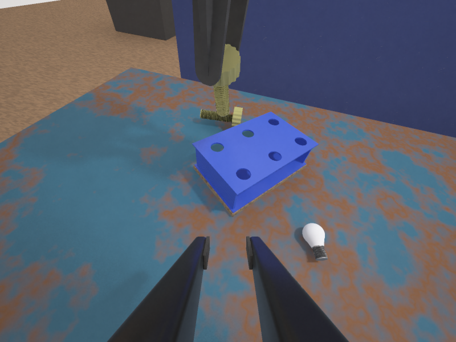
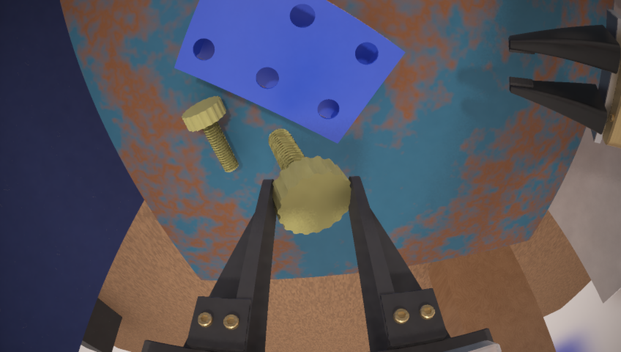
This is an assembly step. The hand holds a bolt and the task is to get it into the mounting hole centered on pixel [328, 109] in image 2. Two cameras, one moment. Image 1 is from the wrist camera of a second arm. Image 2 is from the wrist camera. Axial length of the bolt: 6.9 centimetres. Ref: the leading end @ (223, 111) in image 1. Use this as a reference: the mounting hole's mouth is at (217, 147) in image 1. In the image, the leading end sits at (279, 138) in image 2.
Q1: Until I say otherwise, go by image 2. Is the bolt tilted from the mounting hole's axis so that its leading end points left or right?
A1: Left
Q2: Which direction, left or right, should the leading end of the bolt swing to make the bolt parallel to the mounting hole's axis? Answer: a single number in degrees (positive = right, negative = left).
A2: 19
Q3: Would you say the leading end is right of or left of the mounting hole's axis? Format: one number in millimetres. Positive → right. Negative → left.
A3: -34
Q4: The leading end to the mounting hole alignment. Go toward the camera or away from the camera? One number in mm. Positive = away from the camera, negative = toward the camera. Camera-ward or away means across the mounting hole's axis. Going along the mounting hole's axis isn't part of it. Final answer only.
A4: -9
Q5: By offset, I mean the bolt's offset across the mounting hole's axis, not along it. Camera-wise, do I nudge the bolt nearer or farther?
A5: nearer
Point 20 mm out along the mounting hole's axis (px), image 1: (217, 133)
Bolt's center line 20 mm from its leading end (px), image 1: (222, 99)
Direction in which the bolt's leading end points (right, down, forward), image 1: [0.03, 0.37, 0.93]
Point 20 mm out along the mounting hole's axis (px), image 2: (330, 121)
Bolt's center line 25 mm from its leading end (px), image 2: (290, 157)
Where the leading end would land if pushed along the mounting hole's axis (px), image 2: (282, 120)
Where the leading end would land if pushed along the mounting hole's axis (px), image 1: (222, 129)
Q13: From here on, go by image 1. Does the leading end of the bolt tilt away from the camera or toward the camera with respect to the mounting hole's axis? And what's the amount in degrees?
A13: 18° away
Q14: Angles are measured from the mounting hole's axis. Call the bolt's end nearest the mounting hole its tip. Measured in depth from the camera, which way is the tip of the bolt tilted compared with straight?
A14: Away from the camera
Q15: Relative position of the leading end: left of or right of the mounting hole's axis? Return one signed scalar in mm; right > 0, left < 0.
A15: 5
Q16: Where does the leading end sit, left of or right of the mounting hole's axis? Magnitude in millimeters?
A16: 5 mm right
